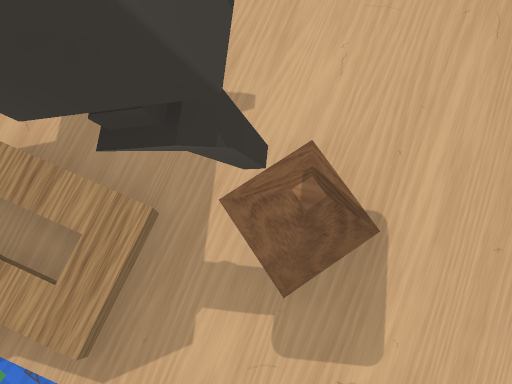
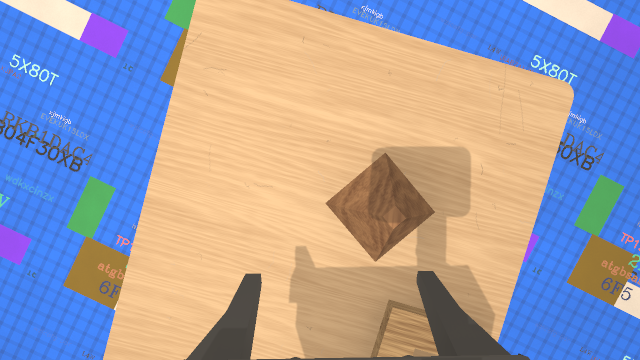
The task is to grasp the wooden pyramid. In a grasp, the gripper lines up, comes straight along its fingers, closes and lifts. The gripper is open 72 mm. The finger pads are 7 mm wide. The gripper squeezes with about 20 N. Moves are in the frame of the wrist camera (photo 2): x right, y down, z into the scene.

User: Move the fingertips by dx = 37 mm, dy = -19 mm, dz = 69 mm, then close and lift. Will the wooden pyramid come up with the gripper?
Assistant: No

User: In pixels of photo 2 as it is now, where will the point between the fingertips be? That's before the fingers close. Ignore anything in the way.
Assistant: (388, 218)
